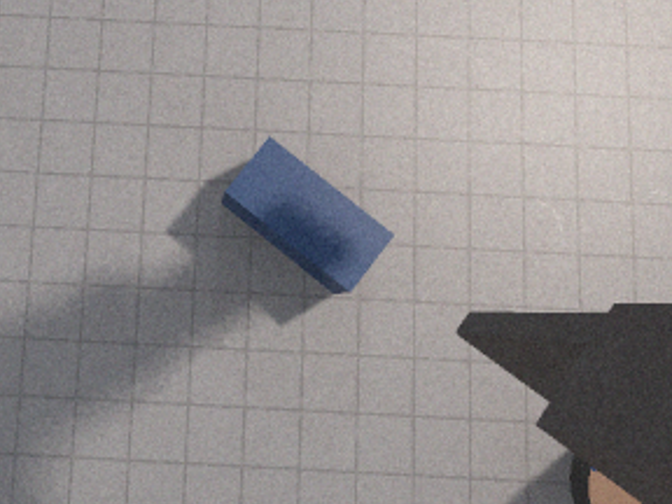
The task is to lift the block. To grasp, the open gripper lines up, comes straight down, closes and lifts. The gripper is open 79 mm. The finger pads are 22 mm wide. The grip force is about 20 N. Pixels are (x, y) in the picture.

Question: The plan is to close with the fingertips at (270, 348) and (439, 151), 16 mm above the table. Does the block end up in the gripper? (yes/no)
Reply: yes
